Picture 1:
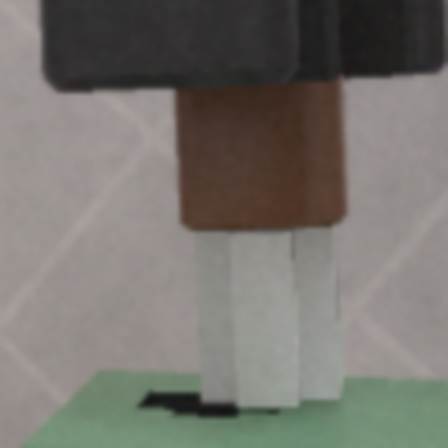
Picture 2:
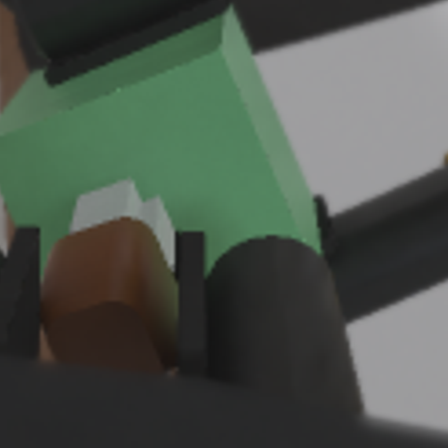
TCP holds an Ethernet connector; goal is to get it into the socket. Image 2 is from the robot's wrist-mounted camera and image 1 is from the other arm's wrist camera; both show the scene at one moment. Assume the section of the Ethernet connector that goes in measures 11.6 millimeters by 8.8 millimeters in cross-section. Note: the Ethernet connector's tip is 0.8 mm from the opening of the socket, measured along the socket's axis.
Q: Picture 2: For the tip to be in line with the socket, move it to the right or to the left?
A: Right

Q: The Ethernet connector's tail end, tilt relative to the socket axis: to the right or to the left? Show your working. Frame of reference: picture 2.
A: Tip at (123, 229)
30 mm back along its center line: (106, 343)
If it were straight, that would be at (93, 330)
The difference has a component of 16.2 px to the right
At about 10.5 px/mm, that's 16.2 / 10.5 = 1.5 mm
Its tail end leans asin(1.5 / 30) = 3° that way, so its tip points to the left
Answer: Right

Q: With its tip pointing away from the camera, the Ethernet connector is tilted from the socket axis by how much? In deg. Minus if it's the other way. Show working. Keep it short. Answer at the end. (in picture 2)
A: If it were straight, the Ethernet connector would be seen about 20° from end-on
It's seen about 22° from end-on
Its tail end leans 22 - 20 = 2° further from the camera, so its tip points nearer to the camera
Answer: -2

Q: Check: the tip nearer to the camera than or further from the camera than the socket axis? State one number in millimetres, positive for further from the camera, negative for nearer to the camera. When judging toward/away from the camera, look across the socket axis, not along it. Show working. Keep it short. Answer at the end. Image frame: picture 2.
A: Picture 2: tip at (123, 229), socket at (143, 266)
Picture 1: tip at (274, 394), socket at (211, 402)
Let g be the gap along the axis, d the offset away from picture 2's camera, and s the offset to the right in picture 2
s ≈ -3.4 mm
In picture 2 it looks -3.8 mm out along the axis: 0.36 g + 0.93 d + 0.03 s = -3.8
In picture 1 it looks 0.7 mm out along the axis: 0.97 g + 0.15 d - 0.16 s = 0.7
Solving: g = 0.8 mm, d = -4.3 mm
Answer: -4.3

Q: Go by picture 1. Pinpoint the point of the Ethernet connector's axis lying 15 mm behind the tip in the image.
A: (266, 222)

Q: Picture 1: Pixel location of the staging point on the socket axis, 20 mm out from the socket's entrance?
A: (213, 172)

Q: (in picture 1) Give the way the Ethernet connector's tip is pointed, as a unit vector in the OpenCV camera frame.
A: [0.05, 1.00, -0.01]

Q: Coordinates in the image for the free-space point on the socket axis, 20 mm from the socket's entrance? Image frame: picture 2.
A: (128, 332)

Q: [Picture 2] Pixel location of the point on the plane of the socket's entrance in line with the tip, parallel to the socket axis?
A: (124, 227)

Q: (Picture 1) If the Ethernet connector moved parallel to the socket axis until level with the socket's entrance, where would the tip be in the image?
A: (274, 403)
